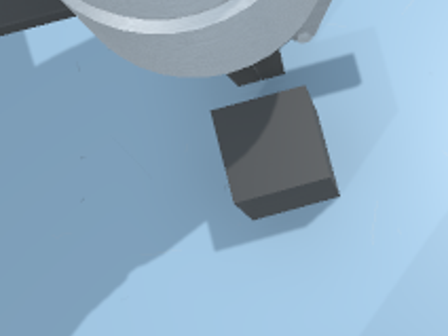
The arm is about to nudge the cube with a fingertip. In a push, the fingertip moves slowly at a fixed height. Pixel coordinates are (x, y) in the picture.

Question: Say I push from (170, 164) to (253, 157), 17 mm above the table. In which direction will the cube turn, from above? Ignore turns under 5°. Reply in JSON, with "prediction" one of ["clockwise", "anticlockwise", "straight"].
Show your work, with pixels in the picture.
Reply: In the picture, it goes mostly right.
The center of mass is at (278, 155).
The push's line passes through the center of mass.
Pushing right, through the center of mass, slides it with almost no turn.
Answer: {"prediction": "straight"}
